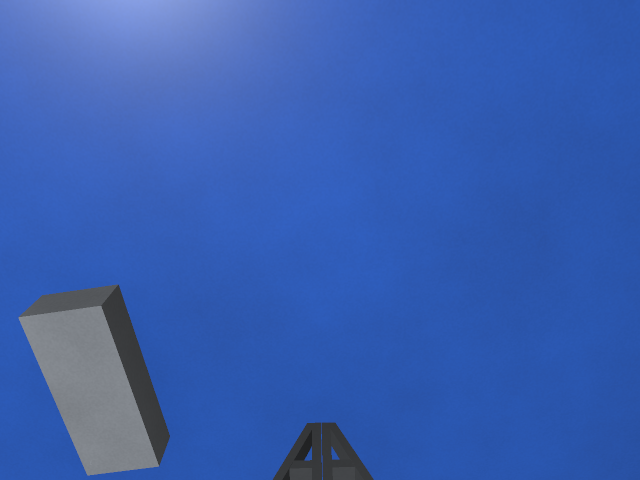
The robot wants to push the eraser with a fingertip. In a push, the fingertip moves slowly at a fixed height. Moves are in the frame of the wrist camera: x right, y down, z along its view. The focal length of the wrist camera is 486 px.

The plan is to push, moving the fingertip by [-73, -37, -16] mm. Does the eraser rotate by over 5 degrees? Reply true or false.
true

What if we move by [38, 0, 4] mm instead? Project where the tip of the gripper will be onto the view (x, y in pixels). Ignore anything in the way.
[438, 426]

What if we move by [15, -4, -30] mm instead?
[380, 463]
